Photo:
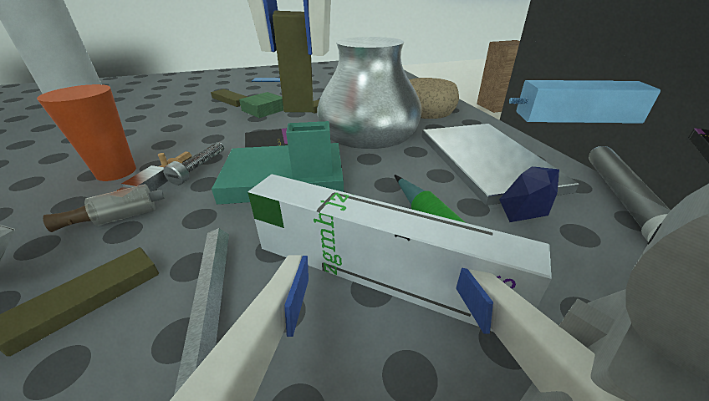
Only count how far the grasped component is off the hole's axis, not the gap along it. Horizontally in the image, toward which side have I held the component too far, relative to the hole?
The left.
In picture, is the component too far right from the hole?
No
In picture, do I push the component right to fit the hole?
Yes
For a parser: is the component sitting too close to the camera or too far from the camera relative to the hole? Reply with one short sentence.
It is too far from the camera.
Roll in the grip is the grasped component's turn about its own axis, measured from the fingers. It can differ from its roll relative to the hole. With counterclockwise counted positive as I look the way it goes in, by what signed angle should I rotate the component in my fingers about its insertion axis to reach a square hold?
-20°
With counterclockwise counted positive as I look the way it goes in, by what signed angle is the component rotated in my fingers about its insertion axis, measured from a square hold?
20°
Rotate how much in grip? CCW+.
-20°
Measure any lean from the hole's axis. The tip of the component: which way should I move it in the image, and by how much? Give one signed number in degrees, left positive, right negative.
-2°
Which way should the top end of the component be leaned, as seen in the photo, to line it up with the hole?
Left
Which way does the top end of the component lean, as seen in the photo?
Right
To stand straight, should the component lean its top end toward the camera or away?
away
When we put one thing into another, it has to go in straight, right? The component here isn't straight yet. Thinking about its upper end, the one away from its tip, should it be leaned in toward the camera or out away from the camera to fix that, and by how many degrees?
Out away from the camera, 12 degrees.
